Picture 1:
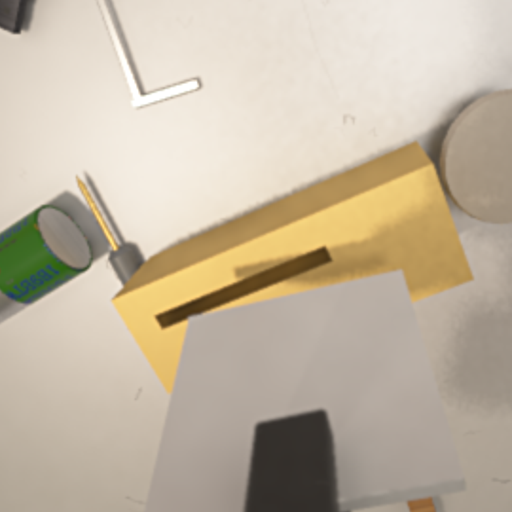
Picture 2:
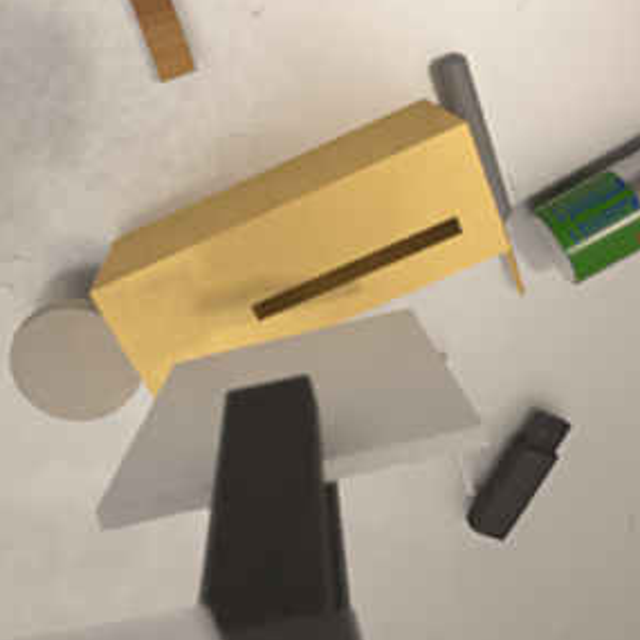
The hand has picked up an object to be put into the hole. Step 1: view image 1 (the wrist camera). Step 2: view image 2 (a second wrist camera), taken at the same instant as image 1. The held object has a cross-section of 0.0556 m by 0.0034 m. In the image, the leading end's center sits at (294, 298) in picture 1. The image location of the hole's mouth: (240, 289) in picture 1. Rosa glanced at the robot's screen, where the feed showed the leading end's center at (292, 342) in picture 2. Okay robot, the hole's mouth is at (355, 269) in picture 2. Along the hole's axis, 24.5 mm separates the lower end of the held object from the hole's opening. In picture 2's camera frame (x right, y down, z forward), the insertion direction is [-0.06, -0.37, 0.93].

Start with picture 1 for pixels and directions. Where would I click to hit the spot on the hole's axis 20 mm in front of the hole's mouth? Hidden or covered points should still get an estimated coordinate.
(229, 316)
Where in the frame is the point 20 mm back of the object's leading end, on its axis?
(295, 346)
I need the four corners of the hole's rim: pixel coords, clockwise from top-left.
(153, 315), (325, 245), (332, 261), (162, 329)
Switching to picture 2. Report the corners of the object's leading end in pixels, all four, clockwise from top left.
(173, 362), (410, 307), (413, 321), (177, 376)
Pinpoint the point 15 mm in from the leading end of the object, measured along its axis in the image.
(292, 363)
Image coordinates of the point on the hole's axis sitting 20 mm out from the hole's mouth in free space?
(369, 301)
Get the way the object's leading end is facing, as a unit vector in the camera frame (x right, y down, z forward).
[0.02, -0.19, 0.98]
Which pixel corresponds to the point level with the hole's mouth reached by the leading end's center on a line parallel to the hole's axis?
(285, 298)
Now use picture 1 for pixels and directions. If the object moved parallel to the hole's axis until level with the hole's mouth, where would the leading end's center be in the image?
(301, 266)
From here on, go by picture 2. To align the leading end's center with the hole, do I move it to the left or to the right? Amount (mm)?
19.4 mm right
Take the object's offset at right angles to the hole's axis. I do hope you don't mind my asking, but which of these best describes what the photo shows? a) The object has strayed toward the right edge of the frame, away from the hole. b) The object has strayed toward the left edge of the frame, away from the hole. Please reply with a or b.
b
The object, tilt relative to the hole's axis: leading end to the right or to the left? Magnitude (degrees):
2° right
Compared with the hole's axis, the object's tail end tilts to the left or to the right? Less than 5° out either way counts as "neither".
neither
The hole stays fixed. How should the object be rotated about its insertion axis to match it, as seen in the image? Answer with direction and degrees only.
counterclockwise 10 degrees
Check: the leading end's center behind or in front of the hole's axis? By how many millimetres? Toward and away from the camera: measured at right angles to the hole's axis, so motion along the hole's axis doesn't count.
2.4 mm behind
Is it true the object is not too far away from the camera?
No
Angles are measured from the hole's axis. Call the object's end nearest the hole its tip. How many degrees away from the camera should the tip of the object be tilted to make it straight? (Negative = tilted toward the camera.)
-11°
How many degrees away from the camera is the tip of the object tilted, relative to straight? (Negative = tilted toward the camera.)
11°
